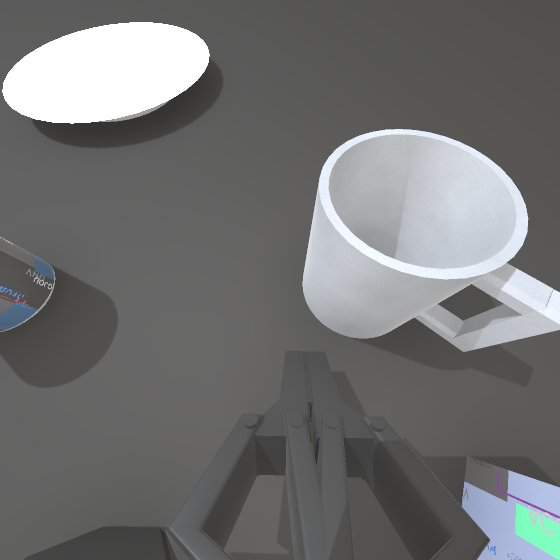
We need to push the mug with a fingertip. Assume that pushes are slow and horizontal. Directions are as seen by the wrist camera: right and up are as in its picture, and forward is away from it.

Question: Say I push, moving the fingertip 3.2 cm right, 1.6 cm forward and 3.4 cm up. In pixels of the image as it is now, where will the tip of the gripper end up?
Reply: (357, 298)

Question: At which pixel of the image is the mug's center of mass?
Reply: (383, 264)

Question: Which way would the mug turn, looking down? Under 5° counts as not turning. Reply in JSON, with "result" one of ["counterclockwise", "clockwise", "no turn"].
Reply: {"result": "no turn"}

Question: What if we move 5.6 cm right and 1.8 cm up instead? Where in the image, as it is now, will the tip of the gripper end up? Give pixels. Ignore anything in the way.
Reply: (416, 331)

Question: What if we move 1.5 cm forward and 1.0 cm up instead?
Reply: (301, 341)

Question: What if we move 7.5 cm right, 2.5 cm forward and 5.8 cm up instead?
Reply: (424, 256)

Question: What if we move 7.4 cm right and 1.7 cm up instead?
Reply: (453, 335)

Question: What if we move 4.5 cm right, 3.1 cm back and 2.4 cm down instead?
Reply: (437, 468)
